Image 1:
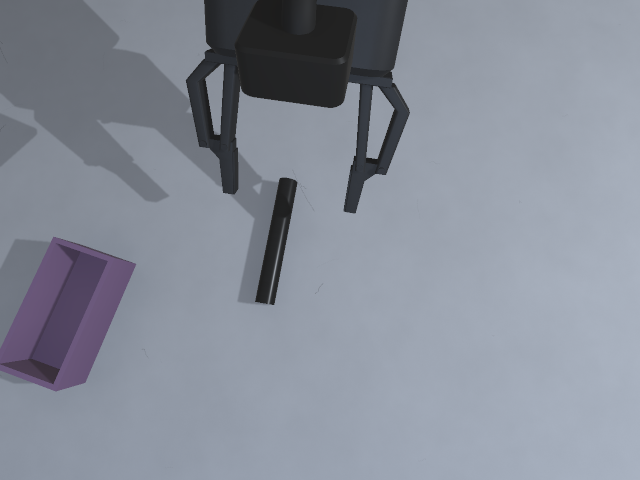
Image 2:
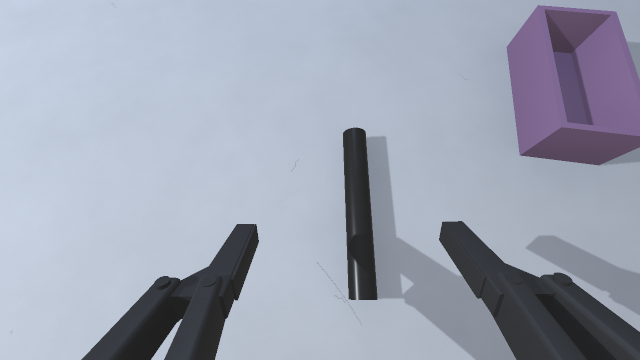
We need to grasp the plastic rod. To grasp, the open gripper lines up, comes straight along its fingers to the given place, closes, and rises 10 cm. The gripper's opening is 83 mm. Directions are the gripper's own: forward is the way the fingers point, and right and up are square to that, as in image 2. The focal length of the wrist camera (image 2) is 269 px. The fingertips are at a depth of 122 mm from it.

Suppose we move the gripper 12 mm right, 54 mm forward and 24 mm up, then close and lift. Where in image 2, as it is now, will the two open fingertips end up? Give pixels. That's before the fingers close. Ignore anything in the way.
(292, 148) and (430, 145)

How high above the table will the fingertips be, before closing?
34 mm

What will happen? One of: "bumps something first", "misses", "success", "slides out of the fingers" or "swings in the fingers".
misses

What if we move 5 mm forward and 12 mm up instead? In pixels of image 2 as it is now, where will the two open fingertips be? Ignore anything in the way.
(257, 205) and (440, 203)

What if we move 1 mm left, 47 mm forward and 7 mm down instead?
(273, 199) and (406, 197)

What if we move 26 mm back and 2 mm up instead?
(241, 269) and (469, 266)

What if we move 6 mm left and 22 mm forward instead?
(257, 209) and (413, 206)

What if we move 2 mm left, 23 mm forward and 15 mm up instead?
(260, 182) and (423, 180)
